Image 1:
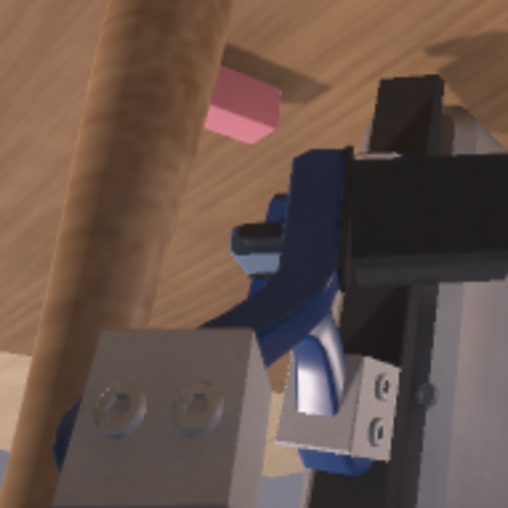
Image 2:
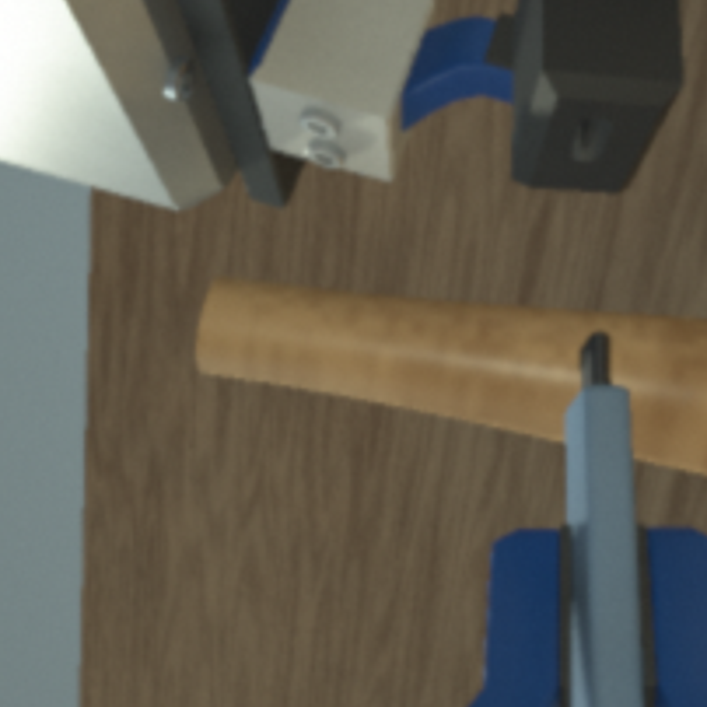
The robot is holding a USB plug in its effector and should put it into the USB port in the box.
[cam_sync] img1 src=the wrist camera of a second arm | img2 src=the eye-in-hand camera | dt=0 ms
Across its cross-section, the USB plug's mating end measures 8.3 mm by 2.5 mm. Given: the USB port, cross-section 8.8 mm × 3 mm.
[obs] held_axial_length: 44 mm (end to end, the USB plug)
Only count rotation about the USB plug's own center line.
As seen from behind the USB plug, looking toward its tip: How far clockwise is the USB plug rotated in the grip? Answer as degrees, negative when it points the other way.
10
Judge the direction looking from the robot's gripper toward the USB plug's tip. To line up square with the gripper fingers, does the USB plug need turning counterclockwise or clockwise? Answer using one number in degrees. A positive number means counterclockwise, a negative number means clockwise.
10
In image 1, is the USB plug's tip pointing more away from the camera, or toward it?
Toward
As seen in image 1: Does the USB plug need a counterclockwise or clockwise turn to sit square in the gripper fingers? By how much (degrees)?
Clockwise, 10 degrees
